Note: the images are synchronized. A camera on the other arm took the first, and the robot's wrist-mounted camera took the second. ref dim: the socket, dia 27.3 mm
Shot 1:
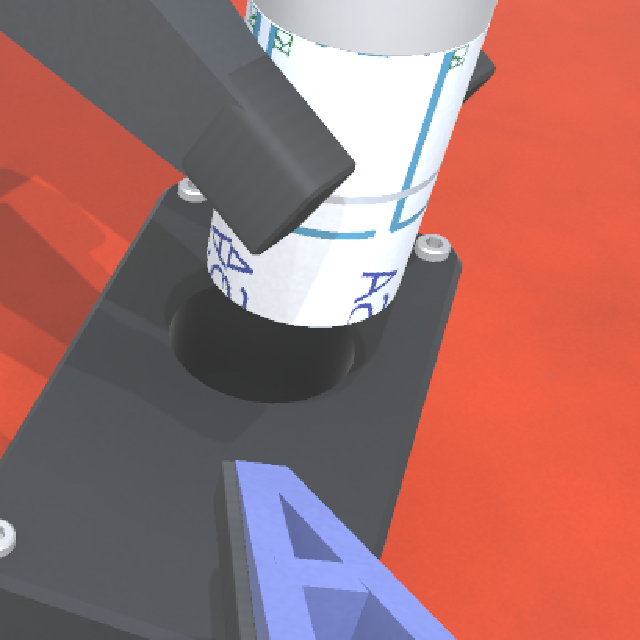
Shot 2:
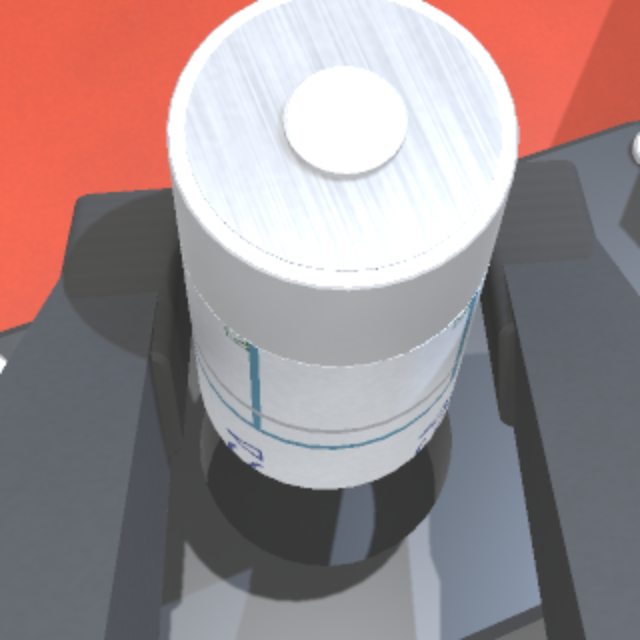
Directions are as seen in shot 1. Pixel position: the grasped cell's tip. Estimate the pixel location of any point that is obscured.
(301, 268)
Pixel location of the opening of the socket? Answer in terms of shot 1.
(261, 338)
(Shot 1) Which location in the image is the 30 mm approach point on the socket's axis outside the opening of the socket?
(305, 148)
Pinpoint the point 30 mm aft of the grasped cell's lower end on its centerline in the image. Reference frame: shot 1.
(358, 40)
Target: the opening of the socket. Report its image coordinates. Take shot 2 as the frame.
(327, 438)
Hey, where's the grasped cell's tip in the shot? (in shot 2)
(328, 364)
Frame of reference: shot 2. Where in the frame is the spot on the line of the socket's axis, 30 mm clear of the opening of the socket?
(339, 334)
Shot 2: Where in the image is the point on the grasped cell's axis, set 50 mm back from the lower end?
(345, 125)
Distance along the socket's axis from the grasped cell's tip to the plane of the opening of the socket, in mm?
13.9 mm
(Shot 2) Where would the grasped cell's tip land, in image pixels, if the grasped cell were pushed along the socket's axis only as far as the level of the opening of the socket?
(323, 409)
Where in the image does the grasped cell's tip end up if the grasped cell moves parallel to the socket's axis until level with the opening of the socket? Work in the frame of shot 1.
(281, 347)
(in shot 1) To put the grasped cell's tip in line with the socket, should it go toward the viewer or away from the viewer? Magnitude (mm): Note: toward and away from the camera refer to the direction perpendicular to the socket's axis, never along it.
Away, 1.1 mm
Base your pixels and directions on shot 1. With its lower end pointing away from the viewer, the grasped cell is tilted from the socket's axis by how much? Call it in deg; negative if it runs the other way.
-1
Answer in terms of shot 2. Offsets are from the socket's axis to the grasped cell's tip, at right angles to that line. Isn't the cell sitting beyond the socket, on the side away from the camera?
Yes
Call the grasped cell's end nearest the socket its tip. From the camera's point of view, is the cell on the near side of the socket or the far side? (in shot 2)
The far side.
